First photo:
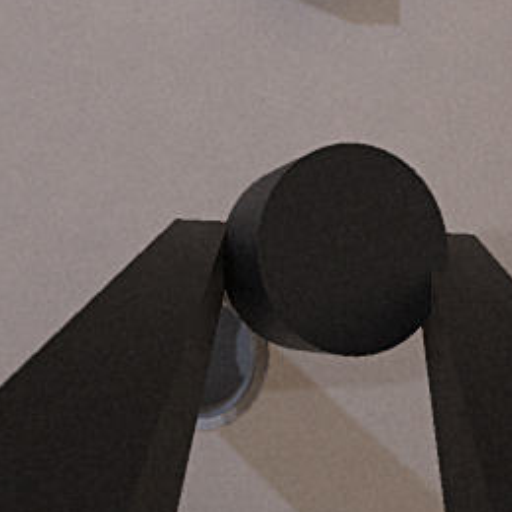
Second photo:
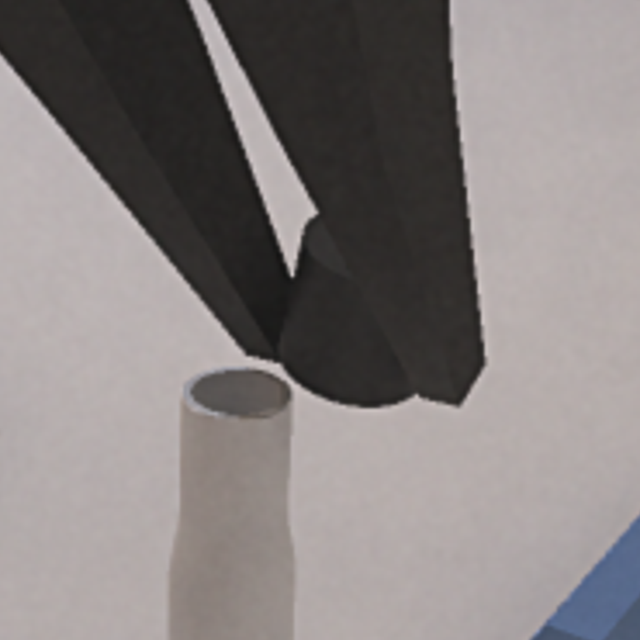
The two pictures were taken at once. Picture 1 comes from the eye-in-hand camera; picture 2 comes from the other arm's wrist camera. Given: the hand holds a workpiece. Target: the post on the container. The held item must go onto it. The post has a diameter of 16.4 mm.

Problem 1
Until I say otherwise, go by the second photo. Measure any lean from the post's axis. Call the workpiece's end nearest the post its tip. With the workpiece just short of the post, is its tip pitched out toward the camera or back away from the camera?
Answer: Back away from the camera

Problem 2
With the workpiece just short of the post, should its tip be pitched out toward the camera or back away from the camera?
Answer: Out toward the camera

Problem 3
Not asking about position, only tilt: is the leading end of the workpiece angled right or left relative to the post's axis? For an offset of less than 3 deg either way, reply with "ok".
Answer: left

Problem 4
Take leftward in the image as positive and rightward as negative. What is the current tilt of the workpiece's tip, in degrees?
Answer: 8°

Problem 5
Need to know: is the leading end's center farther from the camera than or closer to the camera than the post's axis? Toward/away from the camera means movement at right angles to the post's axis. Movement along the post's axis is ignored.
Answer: farther

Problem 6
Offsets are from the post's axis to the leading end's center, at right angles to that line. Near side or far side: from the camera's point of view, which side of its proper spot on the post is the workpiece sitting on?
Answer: Far side
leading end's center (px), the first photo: (304, 254)
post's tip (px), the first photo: (203, 357)
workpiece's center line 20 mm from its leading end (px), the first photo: (353, 245)
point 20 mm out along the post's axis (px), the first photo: (205, 363)
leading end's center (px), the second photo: (351, 364)
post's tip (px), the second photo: (236, 392)
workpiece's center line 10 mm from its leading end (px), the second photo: (364, 308)
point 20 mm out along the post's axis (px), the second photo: (240, 268)
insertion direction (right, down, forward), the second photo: [-0.04, 0.89, 0.45]
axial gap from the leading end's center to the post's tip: 3.3 mm
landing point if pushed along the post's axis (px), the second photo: (350, 384)
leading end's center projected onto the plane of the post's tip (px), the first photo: (301, 256)
